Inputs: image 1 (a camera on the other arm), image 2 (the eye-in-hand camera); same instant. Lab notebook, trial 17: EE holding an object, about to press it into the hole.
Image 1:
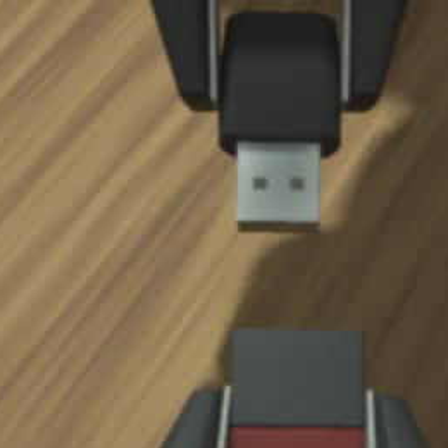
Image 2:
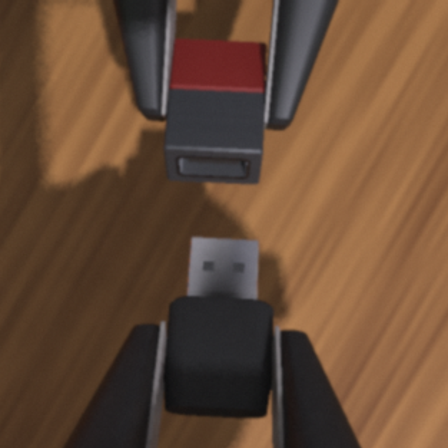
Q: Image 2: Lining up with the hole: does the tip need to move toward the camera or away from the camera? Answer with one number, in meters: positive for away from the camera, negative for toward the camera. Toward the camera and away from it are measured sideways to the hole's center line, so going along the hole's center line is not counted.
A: 0.0004
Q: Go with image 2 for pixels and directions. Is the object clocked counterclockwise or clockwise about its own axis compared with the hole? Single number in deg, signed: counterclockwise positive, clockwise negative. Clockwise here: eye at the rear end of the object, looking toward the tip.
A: 0
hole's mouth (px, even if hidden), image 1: [297, 337]
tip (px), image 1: [278, 228]
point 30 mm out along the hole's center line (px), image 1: [300, 139]
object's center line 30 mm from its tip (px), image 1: [281, 32]
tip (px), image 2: [224, 244]
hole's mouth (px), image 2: [213, 167]
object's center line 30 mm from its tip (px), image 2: [216, 407]
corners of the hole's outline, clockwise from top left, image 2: [179, 157], [246, 161], [245, 177], [180, 173]
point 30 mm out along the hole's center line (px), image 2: [203, 316]
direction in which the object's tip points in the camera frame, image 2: [0.05, -0.94, 0.33]
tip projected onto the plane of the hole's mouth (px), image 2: [229, 167]
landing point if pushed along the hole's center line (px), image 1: [276, 337]
